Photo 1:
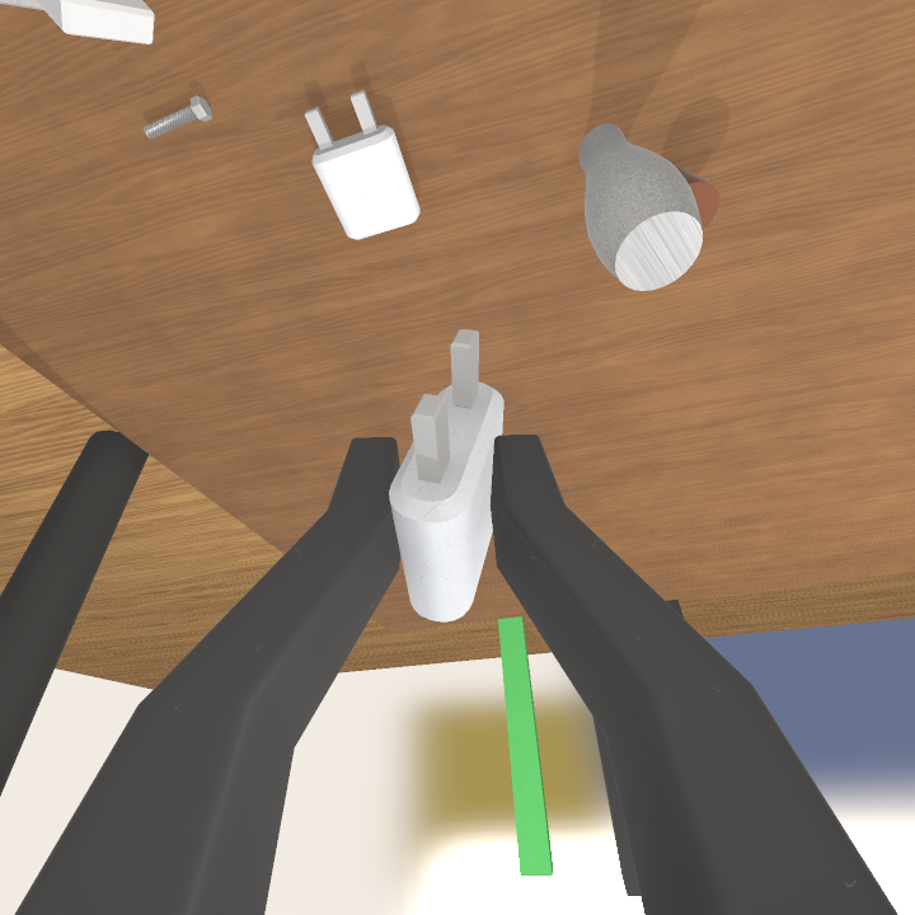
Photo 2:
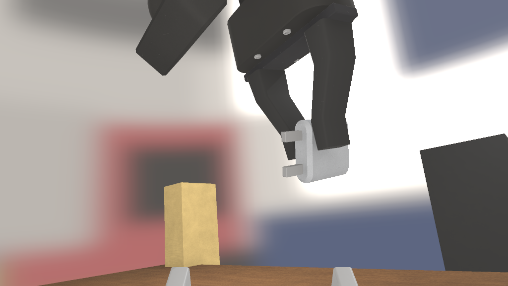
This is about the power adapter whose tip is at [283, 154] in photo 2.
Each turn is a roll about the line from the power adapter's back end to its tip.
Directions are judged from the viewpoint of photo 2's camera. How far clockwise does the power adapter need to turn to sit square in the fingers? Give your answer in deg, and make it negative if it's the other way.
-18
